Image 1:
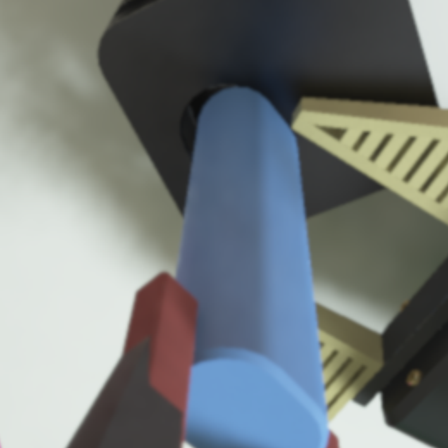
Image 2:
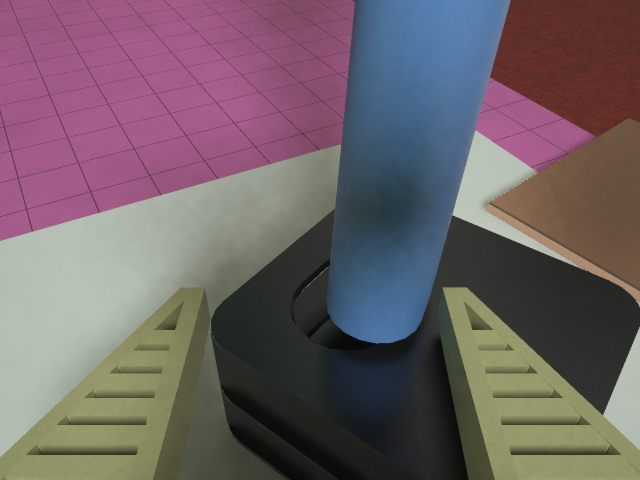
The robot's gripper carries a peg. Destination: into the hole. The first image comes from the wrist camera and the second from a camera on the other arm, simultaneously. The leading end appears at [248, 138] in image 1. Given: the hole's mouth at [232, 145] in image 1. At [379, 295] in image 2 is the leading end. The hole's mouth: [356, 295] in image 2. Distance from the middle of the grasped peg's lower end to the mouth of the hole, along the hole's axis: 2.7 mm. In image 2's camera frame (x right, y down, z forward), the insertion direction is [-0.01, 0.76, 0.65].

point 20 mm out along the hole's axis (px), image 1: [228, 177]
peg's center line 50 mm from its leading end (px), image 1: [247, 223]
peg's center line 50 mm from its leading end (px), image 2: [417, 92]
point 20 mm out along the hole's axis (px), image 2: [361, 229]
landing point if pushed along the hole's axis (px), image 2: [379, 303]
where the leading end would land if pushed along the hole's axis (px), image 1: [248, 134]

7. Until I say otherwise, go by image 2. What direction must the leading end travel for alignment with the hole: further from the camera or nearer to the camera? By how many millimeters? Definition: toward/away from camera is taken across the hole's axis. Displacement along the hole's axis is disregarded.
further, 1.9 mm

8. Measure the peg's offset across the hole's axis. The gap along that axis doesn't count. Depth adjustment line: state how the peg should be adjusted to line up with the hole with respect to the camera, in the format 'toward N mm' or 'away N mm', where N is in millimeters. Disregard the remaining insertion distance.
away 1.9 mm

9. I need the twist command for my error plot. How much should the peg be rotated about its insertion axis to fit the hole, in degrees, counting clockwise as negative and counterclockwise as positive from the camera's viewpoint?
-15°

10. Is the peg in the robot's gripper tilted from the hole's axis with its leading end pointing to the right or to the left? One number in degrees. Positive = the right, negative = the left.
-3

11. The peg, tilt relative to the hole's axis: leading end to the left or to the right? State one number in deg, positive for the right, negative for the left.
-3

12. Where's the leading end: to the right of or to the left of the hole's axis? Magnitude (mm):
right, 5.3 mm

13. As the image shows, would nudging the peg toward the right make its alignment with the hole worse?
Yes
